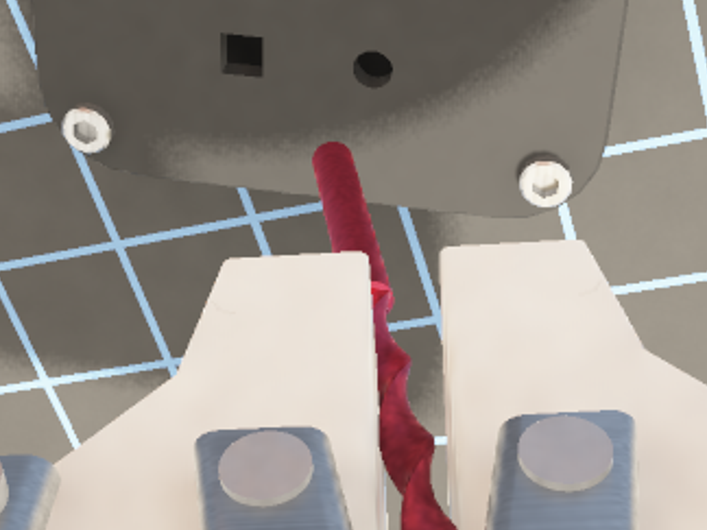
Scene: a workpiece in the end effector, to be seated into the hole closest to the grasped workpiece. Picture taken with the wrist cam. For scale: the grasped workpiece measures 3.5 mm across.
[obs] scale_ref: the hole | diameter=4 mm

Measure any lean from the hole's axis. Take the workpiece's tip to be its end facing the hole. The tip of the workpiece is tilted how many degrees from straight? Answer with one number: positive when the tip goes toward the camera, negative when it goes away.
-7°

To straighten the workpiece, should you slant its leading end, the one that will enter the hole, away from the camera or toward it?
toward

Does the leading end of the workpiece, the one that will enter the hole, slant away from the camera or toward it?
away

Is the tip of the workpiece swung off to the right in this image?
No.

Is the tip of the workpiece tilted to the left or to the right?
The tip is tilted to the left.
